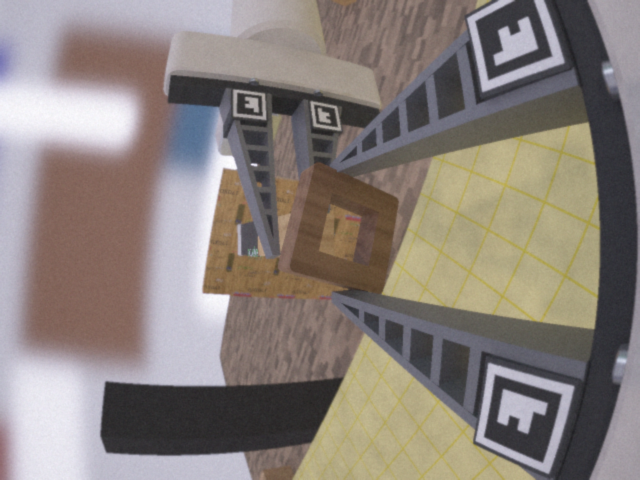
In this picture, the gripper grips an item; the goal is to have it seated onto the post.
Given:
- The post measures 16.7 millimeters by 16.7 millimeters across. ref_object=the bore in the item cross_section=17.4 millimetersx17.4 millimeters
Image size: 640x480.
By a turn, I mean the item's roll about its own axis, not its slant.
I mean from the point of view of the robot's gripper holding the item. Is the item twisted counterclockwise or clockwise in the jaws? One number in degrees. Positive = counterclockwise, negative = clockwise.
-17

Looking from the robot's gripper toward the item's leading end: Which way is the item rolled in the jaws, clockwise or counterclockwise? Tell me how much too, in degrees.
clockwise, 17°
